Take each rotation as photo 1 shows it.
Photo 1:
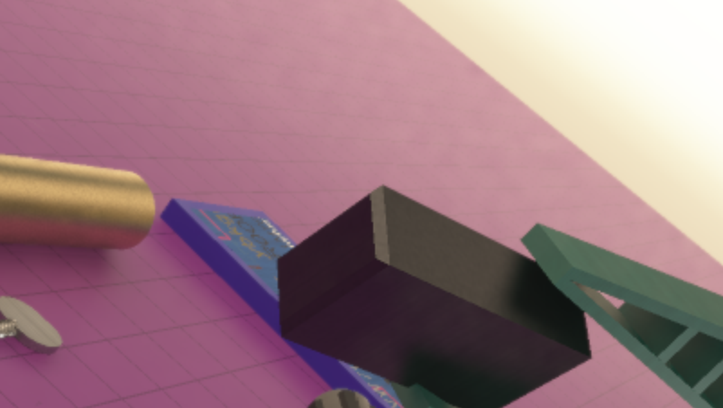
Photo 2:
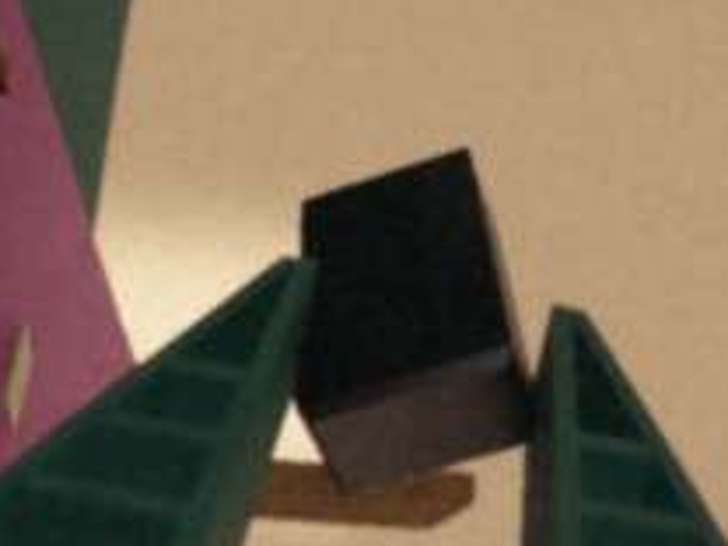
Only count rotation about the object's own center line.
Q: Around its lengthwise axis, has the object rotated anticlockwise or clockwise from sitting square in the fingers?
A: Clockwise
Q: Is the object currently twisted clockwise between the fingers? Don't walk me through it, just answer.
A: Yes
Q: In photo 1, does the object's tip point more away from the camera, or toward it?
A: Toward
